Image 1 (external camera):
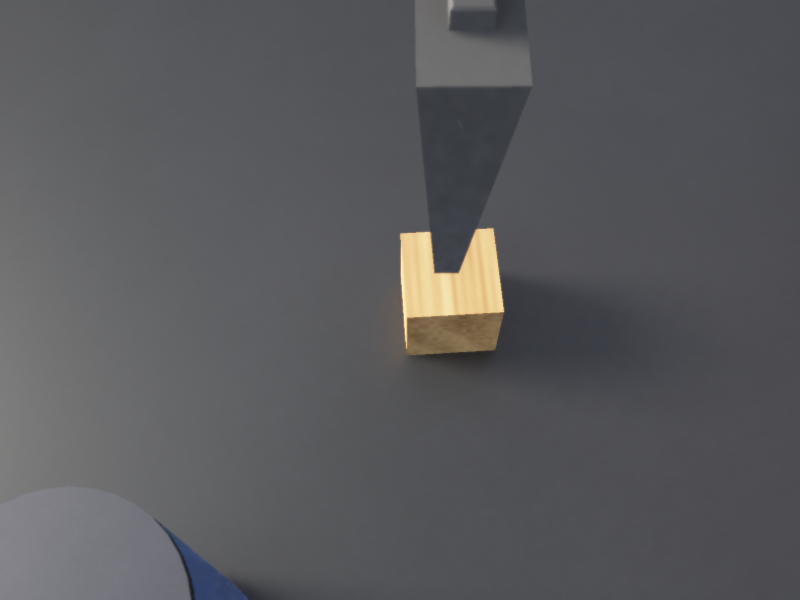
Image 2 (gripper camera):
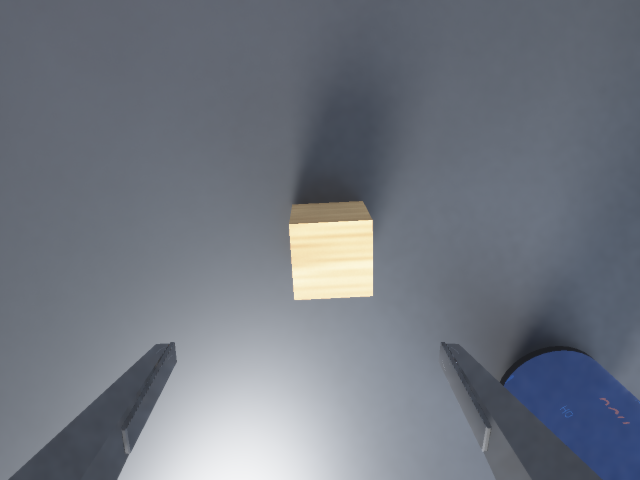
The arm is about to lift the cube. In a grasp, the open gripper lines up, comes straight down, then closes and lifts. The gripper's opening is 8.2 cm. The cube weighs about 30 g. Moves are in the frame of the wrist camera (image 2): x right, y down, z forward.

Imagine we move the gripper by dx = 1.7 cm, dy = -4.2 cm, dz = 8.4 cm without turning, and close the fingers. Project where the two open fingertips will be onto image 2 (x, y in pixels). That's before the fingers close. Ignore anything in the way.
(265, 225) and (426, 226)

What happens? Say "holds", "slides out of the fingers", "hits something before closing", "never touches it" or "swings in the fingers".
holds

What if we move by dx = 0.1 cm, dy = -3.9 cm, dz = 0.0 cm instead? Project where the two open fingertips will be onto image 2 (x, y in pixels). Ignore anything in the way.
(177, 226) and (441, 228)

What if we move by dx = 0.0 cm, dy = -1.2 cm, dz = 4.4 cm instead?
(212, 293) and (409, 294)
